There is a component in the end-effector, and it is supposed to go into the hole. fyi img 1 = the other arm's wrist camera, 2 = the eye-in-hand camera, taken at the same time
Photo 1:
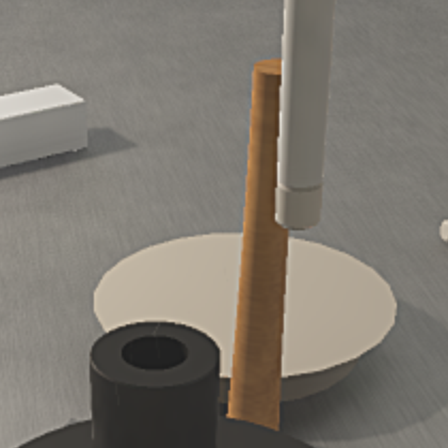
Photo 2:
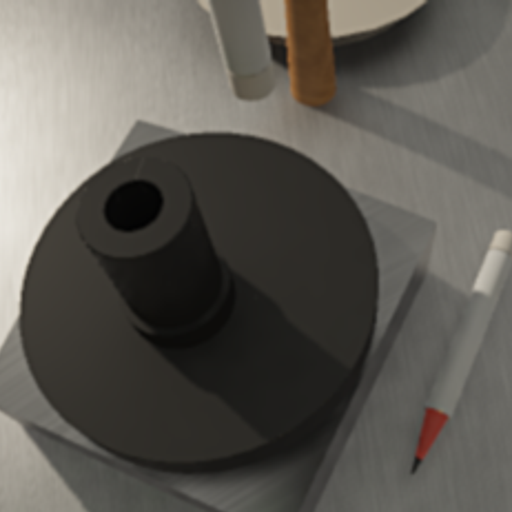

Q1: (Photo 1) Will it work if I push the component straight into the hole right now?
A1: Not yet. Move the component 28 mm left and 16 mm toward the camera. Then push it straight in.
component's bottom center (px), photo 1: (297, 223)
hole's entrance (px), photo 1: (154, 352)
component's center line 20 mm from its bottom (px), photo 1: (303, 124)
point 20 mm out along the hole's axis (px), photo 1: (155, 263)
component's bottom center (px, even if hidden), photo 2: (254, 87)
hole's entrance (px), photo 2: (133, 205)
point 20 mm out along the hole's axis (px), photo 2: (108, 157)
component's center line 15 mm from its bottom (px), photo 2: (242, 39)
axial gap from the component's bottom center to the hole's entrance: 22 mm
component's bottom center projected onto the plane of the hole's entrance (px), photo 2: (265, 145)
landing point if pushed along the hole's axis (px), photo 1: (289, 317)
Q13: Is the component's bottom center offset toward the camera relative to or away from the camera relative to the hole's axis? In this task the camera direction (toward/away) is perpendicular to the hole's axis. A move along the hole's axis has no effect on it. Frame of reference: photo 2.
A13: away
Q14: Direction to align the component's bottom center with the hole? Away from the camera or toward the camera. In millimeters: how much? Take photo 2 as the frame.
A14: toward, 4 mm
